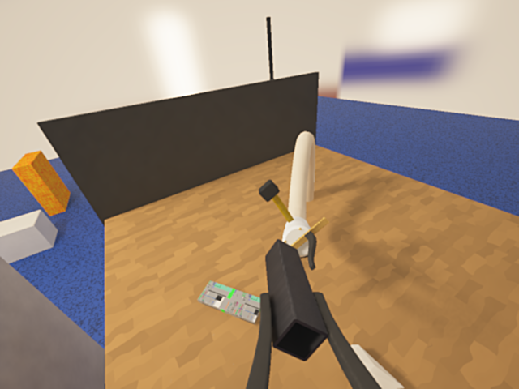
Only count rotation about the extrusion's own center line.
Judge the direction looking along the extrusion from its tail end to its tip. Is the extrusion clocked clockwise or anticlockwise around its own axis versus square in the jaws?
clockwise
